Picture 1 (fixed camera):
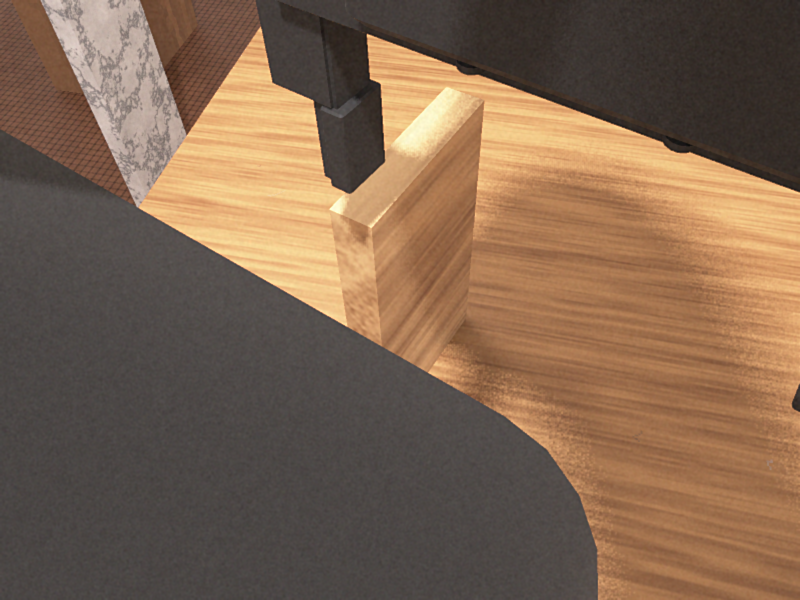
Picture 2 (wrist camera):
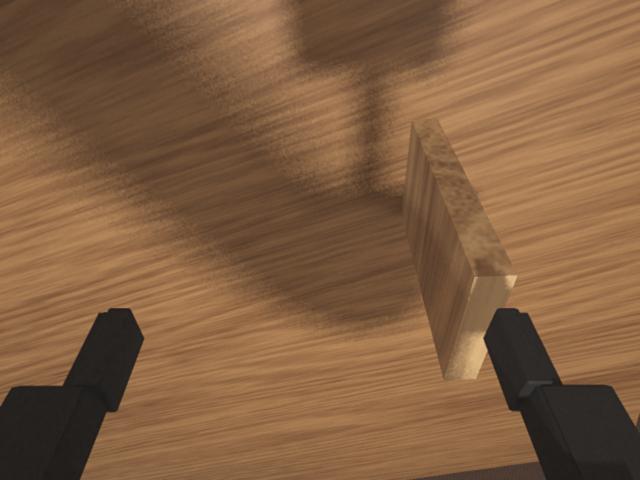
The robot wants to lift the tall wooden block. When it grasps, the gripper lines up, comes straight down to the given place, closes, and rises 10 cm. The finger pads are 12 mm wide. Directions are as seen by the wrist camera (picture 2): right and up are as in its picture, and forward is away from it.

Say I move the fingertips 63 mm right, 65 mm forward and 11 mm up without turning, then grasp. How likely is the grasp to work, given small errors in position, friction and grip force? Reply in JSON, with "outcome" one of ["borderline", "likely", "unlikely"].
{"outcome": "likely"}

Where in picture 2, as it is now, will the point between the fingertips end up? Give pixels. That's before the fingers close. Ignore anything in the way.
(456, 268)
